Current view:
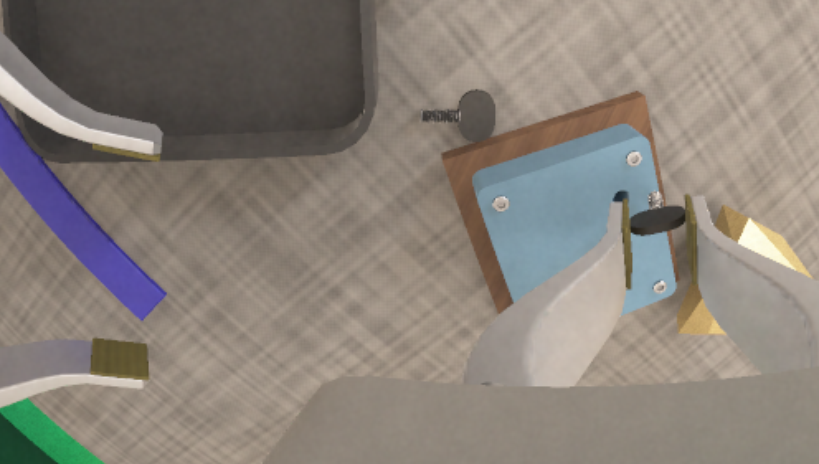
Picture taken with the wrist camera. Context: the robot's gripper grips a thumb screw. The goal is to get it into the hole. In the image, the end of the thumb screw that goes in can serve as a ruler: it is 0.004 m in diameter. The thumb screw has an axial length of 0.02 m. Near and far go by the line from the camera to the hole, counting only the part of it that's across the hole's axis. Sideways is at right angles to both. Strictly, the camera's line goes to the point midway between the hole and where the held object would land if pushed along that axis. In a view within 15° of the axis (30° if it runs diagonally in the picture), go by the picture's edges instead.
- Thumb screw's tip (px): [655, 197]
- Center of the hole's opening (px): [621, 198]
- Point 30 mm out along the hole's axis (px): [667, 249]
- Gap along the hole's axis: 3.4 mm
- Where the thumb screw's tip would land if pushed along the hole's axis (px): [650, 192]

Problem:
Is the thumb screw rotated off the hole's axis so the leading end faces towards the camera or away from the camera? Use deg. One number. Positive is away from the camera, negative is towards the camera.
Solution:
+16

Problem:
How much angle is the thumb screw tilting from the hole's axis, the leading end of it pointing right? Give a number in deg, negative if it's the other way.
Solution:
+15

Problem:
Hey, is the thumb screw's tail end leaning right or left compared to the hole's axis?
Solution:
Left
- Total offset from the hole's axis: 8.5 mm
